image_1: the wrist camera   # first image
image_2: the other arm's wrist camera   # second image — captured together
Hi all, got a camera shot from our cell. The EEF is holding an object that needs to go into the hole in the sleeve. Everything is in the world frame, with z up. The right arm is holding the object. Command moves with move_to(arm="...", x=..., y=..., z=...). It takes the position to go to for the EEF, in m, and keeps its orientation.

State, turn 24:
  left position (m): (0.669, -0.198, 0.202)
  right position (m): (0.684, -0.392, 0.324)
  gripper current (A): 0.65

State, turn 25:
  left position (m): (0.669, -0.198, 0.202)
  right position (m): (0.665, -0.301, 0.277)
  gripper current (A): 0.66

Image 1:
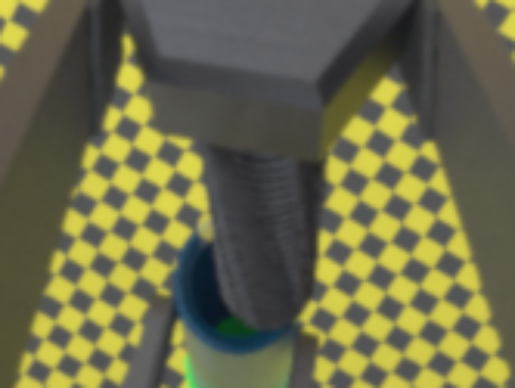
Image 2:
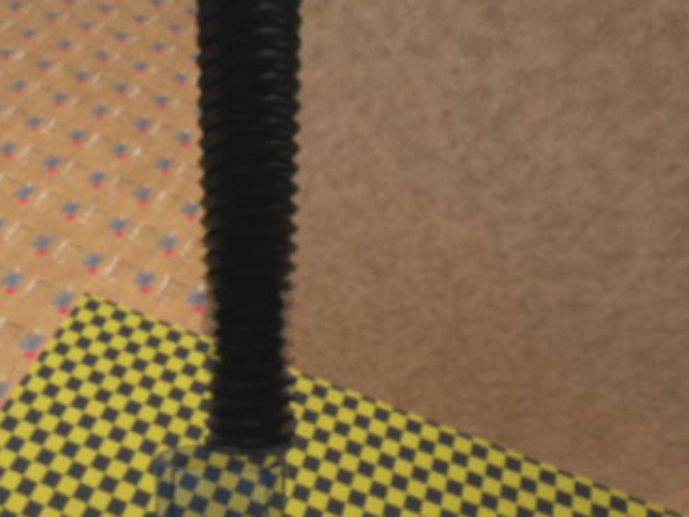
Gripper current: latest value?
0.66 A
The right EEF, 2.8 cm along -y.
move_to(arm="right", x=0.665, y=-0.329, z=0.277)
